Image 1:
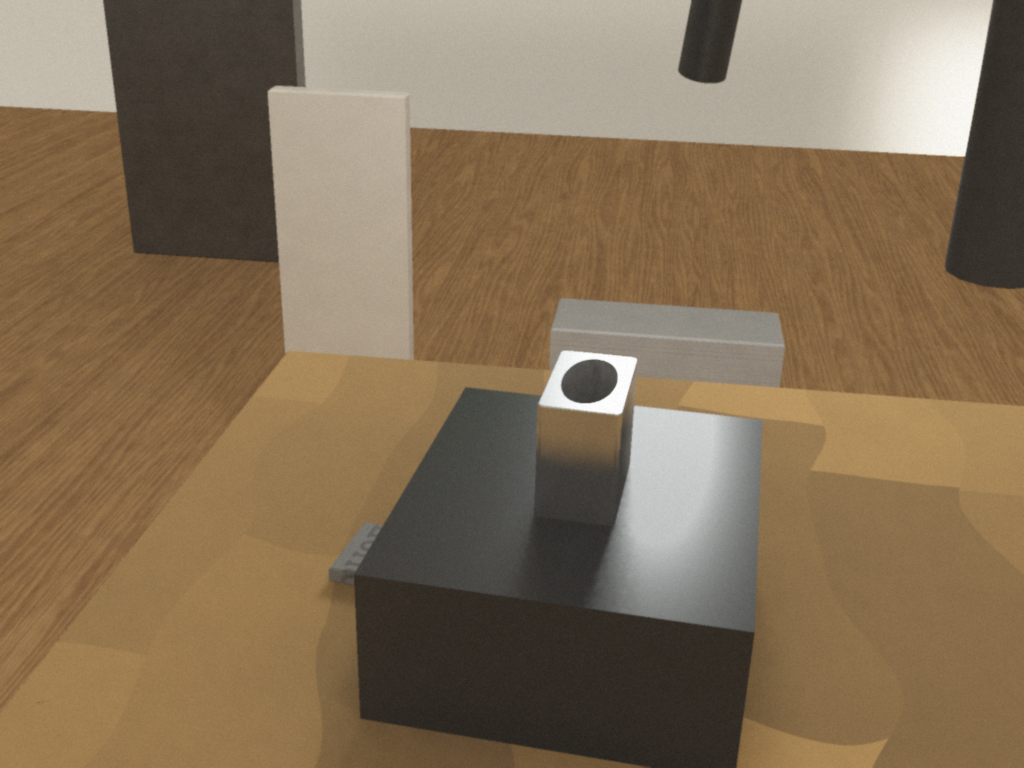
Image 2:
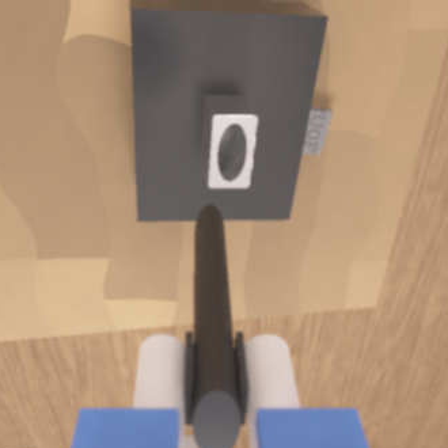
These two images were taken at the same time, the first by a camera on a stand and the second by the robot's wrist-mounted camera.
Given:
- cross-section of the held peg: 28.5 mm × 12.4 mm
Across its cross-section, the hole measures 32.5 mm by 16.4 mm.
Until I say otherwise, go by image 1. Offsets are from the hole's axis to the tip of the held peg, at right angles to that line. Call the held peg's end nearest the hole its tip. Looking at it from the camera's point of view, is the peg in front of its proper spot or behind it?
front
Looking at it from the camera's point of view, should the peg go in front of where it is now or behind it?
behind
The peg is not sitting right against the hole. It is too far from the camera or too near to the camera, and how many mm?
Too near to the camera, by 3.2 mm.
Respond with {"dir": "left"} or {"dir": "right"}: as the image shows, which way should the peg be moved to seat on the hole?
{"dir": "left"}
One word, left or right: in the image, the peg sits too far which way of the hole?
right
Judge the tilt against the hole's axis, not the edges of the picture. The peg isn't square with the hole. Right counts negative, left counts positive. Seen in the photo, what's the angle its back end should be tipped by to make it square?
6°
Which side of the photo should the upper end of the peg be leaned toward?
The left.
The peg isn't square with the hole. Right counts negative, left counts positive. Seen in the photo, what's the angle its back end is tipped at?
-6°
